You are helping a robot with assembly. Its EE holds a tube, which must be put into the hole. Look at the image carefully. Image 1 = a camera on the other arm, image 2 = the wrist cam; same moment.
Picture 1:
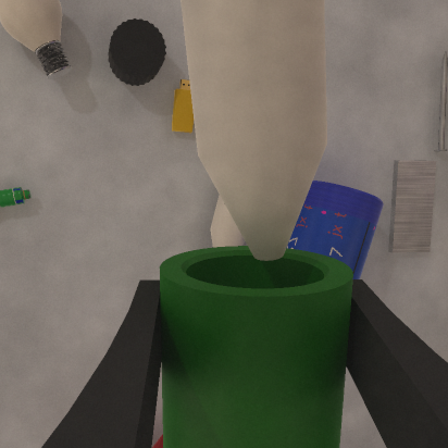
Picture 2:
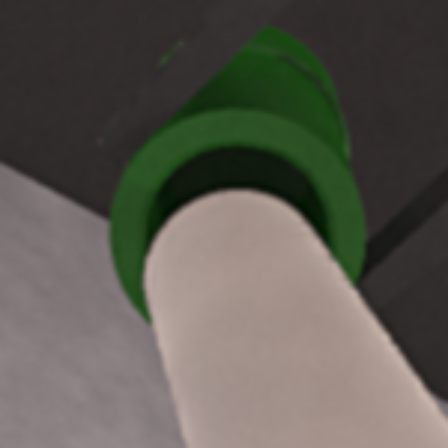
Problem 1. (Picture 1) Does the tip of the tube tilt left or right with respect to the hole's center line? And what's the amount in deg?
right, 6°

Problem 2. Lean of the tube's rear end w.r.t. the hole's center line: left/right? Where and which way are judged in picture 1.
left

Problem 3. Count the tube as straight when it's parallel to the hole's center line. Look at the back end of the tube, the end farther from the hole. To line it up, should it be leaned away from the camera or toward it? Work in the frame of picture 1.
Away

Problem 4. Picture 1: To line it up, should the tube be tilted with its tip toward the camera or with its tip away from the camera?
Tilt it 7° with its tip toward the camera.

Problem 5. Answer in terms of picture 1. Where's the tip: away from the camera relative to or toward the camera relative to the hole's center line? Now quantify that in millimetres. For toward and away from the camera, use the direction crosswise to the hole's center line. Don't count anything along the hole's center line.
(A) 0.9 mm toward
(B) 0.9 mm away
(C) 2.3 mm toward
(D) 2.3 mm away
D

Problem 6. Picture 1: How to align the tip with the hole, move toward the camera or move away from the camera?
toward
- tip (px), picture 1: (268, 255)
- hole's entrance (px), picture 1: (254, 266)
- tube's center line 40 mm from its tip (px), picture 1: (255, 64)
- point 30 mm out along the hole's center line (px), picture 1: (258, 126)
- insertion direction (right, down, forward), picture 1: [0.00, 0.97, 0.25]
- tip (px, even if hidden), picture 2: (214, 235)
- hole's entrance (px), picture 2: (237, 239)
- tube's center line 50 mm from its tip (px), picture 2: (265, 342)
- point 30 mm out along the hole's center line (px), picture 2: (235, 296)
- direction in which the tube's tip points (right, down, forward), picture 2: [-0.17, -0.42, 0.89]
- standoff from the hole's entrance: 2.1 mm
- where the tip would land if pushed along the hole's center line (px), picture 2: (214, 231)
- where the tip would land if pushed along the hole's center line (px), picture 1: (268, 264)

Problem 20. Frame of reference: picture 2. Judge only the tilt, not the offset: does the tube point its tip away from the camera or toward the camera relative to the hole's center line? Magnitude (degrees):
0°
